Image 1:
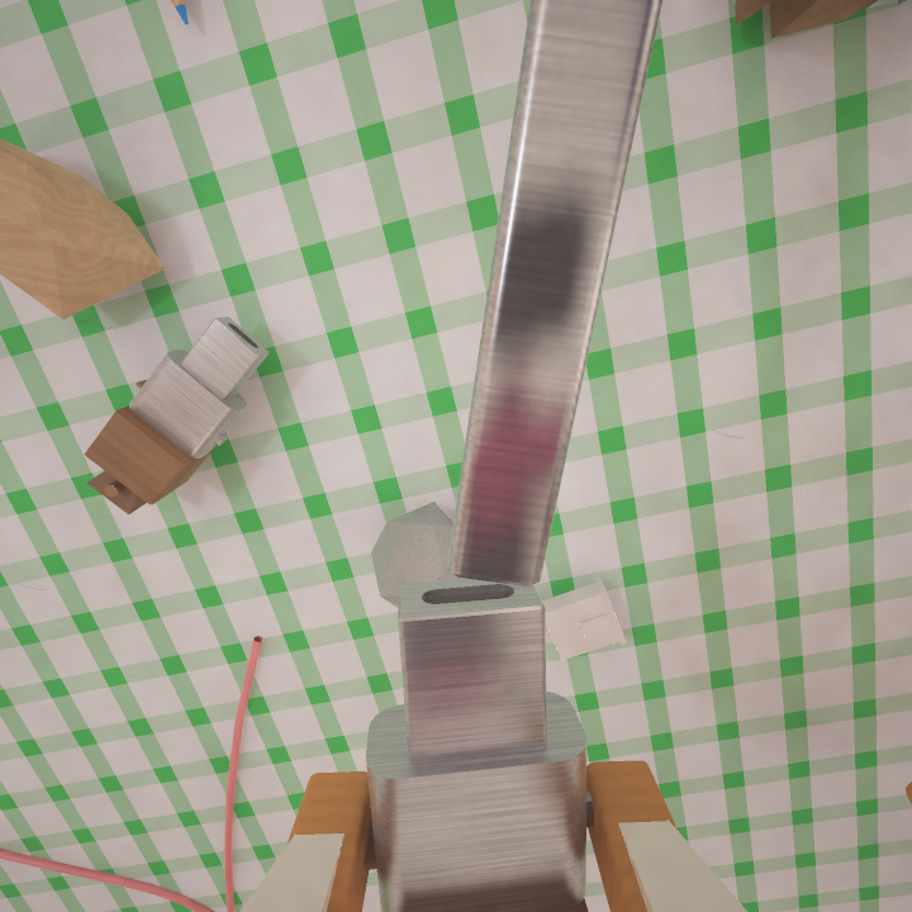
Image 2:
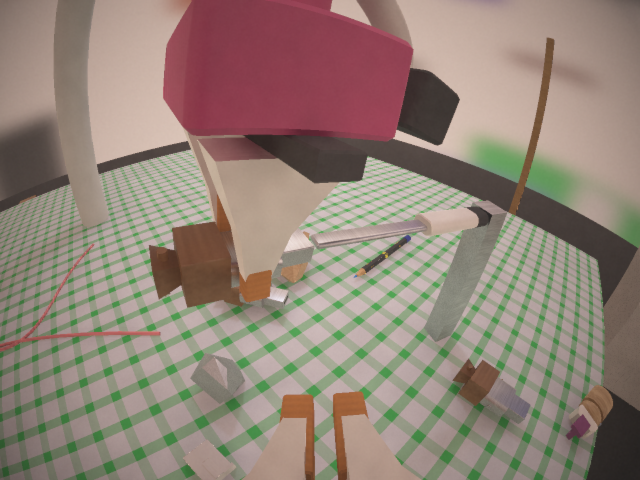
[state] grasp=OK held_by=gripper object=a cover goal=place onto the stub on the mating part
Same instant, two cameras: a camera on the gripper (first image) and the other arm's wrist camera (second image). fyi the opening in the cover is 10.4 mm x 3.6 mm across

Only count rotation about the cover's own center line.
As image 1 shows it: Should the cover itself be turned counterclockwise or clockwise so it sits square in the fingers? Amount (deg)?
Clockwise, 5°
